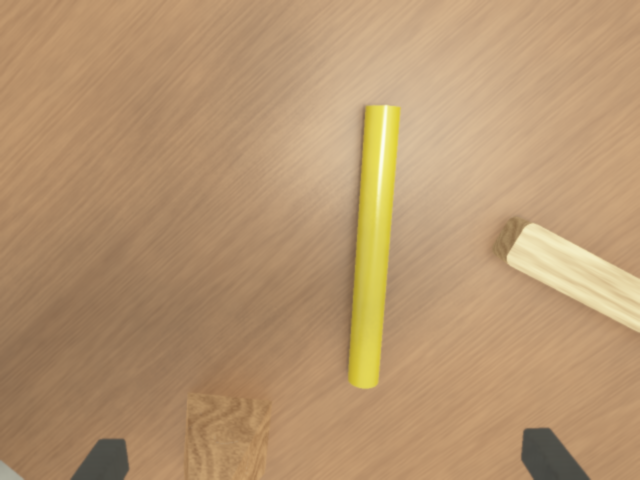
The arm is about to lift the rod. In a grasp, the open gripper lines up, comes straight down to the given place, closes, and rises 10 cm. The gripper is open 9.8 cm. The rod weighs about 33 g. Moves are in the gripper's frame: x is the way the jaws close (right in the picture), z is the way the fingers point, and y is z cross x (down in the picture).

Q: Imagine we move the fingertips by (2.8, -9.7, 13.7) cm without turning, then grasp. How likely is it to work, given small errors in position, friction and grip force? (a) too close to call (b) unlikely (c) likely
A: b

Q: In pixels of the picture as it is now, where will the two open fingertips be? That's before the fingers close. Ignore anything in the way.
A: (272, 93) and (470, 88)

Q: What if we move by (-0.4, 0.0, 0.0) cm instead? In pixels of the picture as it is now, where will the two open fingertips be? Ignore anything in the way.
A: (113, 454) and (506, 444)

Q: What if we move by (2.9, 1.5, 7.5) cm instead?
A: (273, 360) and (508, 355)

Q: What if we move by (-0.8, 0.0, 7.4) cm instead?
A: (183, 330) and (422, 324)

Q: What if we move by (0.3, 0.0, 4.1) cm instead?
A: (186, 371) and (478, 364)

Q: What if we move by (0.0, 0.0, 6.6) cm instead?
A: (196, 338) and (447, 332)
